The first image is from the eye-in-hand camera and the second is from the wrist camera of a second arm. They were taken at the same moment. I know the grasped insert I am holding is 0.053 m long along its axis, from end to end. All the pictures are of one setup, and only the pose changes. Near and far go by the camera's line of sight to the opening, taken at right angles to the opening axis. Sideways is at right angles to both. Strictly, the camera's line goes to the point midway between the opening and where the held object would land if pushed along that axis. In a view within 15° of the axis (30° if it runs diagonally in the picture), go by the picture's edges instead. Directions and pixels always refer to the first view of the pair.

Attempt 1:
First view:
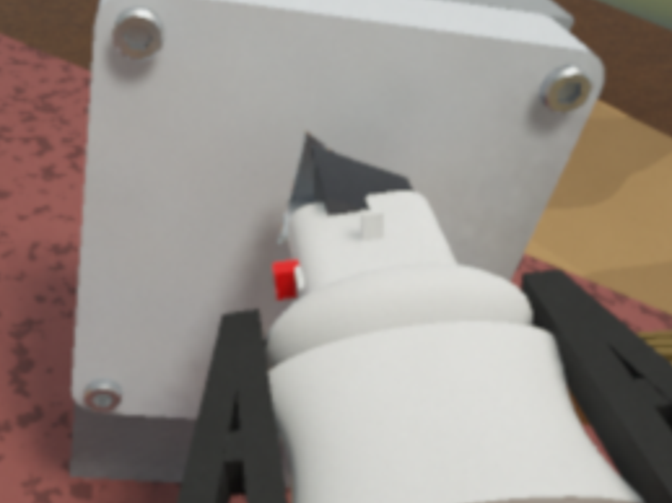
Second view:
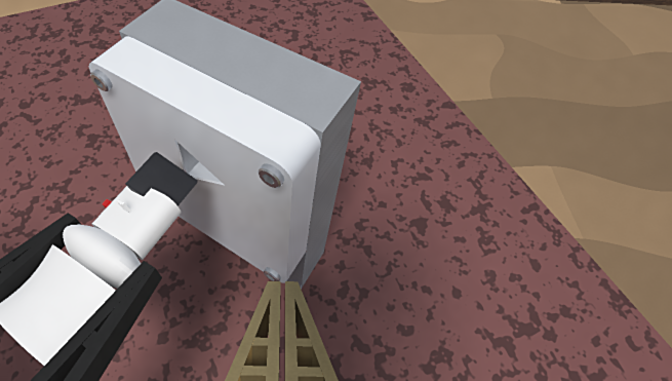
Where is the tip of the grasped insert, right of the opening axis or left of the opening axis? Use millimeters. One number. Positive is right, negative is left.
2.6
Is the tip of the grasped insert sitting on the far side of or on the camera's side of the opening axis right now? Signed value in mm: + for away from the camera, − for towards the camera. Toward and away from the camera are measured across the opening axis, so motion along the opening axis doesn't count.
-4.8
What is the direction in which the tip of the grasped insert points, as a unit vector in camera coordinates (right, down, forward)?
[-0.07, -0.62, 0.78]

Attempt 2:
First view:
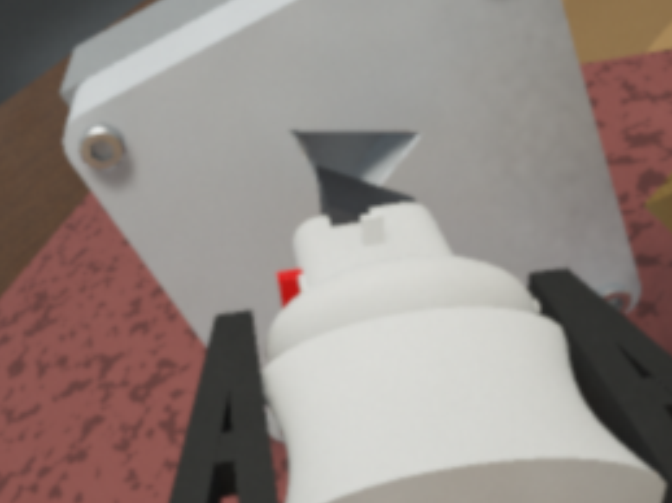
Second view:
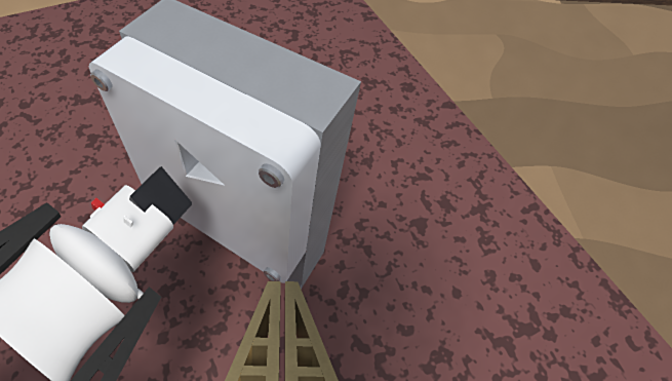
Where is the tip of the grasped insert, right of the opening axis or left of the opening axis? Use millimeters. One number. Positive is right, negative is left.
-2.2
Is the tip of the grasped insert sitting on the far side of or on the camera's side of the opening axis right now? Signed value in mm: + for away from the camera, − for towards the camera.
0.8
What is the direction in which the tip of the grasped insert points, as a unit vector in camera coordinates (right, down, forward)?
[-0.03, -0.51, 0.86]
